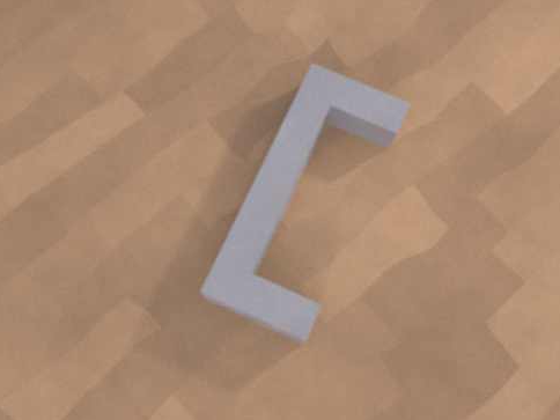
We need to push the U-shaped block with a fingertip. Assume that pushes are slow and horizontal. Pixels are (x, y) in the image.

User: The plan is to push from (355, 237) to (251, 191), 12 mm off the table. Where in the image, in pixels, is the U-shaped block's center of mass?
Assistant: (292, 193)

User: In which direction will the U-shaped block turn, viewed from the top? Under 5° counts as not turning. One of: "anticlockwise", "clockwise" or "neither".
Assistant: clockwise
